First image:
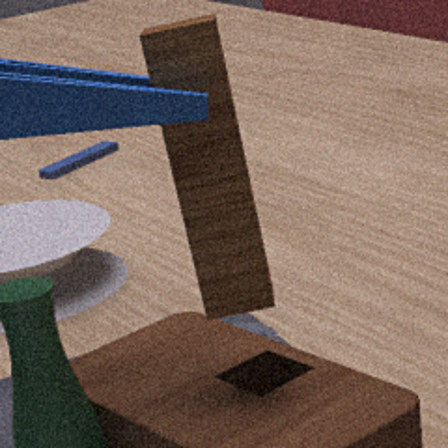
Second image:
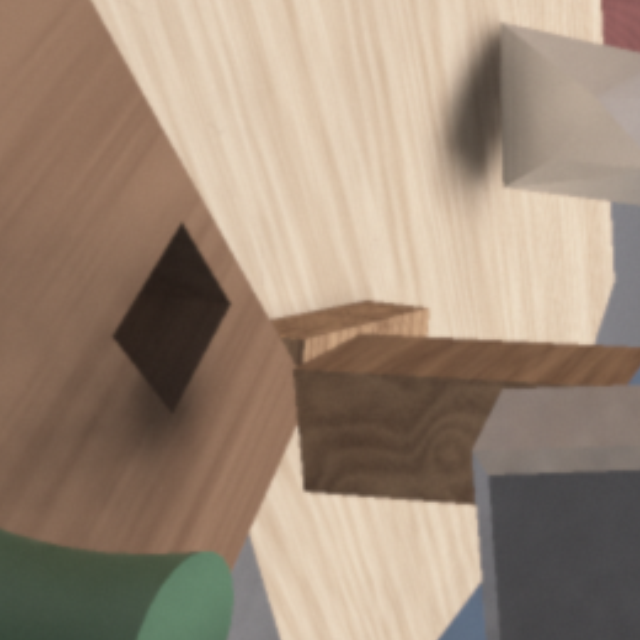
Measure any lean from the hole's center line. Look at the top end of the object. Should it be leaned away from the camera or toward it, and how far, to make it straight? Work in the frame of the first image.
Toward the camera, 5.8 degrees
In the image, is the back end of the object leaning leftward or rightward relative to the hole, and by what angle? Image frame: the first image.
Leftward, 4.2°
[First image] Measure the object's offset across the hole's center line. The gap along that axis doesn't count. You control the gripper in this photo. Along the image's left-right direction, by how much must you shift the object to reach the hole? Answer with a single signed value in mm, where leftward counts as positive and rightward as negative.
-4 mm
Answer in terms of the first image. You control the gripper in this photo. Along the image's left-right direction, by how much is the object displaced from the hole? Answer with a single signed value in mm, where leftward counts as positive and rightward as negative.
+4 mm
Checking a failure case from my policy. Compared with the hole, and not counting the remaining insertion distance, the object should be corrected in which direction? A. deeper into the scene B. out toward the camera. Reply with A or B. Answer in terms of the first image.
A
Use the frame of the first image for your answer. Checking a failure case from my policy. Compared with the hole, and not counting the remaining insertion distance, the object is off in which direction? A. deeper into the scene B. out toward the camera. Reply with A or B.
B
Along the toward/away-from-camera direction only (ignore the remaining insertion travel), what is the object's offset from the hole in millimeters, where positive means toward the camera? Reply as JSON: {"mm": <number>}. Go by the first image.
{"mm": 9}
